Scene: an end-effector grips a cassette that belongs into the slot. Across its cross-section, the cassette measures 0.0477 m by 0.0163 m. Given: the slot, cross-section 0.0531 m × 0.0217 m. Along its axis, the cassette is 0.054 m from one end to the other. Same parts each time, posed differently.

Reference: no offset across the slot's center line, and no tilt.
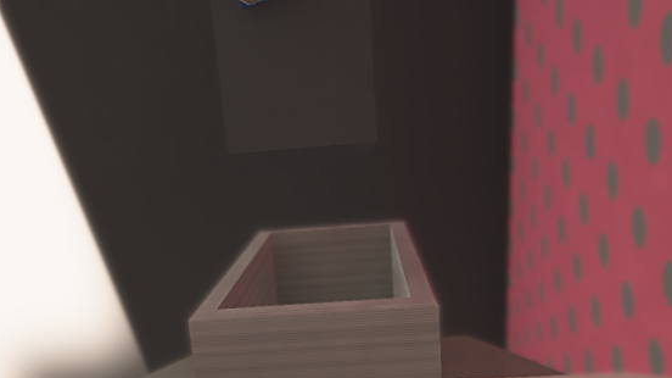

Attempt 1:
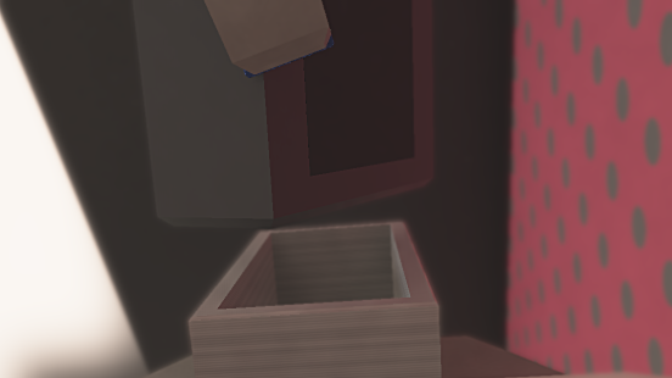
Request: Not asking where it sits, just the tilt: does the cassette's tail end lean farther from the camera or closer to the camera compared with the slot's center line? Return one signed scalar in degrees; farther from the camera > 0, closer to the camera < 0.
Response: 0.8
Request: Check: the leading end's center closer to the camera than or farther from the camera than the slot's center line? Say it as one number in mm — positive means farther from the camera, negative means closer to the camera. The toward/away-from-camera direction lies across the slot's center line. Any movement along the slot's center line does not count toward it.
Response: -3.1
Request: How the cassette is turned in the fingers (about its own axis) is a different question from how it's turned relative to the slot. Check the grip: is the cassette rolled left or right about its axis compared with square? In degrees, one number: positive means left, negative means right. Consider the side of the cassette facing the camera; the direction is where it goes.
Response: 26.3
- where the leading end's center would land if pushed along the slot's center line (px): (321, 261)

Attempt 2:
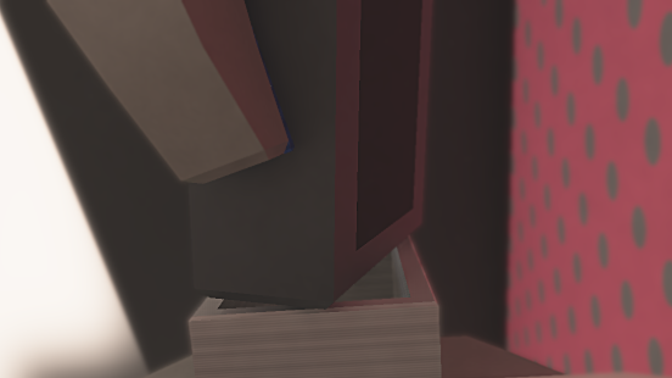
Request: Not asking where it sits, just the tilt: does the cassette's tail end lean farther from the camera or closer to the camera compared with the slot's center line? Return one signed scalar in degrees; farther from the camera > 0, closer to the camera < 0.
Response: -1.9
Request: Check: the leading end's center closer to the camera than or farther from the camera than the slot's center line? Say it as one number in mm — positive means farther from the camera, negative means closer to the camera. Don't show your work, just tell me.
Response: -6.6
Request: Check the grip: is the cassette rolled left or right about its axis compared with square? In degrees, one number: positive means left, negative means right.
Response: 0.3
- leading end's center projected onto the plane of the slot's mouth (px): (329, 265)

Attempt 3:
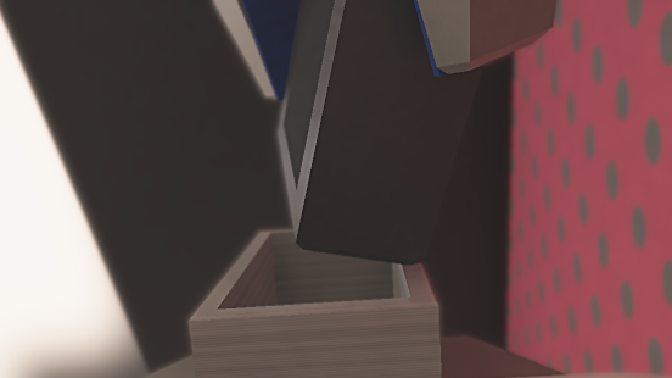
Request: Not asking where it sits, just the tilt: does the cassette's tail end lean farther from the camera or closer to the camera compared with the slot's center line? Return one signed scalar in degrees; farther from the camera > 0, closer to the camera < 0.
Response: -13.2
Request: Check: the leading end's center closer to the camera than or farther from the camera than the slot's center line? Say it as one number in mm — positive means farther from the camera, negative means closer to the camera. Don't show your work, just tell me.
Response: 6.6
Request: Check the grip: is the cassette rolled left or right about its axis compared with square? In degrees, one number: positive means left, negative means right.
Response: 11.4
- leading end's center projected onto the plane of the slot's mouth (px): (339, 247)

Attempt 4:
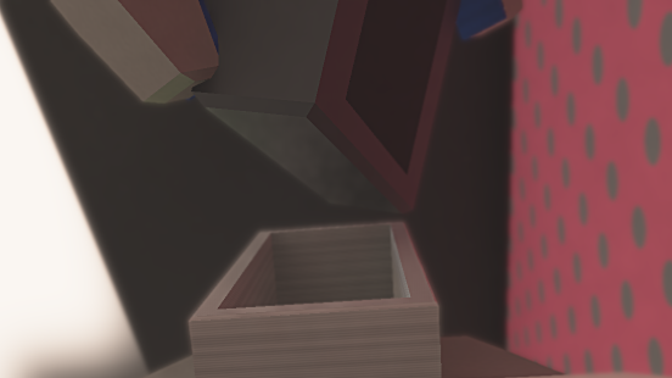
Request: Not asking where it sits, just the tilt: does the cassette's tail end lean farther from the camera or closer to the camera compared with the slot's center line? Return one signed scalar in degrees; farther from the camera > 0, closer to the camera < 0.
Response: 18.0
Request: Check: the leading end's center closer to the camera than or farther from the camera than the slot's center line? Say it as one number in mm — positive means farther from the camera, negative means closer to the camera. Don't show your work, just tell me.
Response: 3.2
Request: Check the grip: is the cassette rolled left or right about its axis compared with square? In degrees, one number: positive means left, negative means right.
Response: -21.1
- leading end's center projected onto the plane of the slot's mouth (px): (326, 252)
